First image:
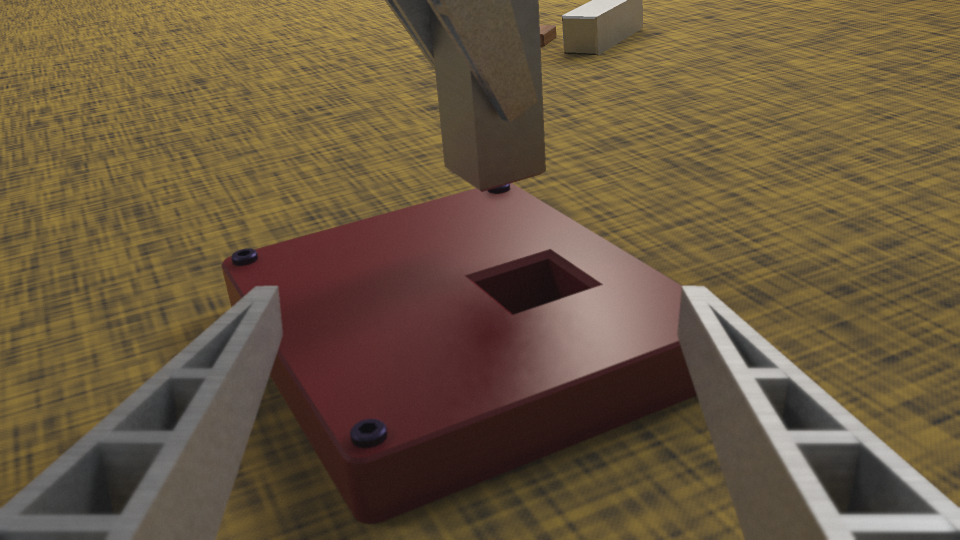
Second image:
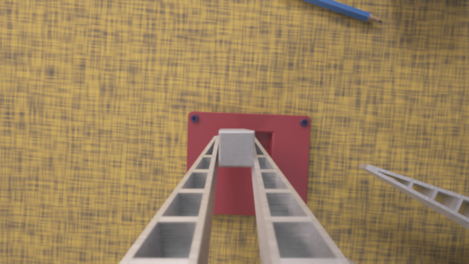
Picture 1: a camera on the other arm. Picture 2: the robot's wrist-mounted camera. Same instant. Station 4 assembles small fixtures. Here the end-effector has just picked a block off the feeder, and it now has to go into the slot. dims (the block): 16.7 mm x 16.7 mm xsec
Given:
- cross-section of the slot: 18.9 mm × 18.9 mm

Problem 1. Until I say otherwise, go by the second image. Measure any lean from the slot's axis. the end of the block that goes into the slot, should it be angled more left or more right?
right

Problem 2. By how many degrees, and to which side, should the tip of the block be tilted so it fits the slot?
3° to the right

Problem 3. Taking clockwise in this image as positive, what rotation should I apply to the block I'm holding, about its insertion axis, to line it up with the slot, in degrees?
+2°

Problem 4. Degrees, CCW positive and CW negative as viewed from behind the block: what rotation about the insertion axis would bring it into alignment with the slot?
-2°

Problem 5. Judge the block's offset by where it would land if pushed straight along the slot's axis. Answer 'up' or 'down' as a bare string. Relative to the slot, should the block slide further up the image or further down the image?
down

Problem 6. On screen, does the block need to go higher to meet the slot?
No

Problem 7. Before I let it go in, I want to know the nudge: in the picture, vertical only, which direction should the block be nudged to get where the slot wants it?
Down

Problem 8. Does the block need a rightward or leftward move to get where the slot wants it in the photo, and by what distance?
Rightward, 21.1 mm

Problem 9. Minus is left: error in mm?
-21.1 mm
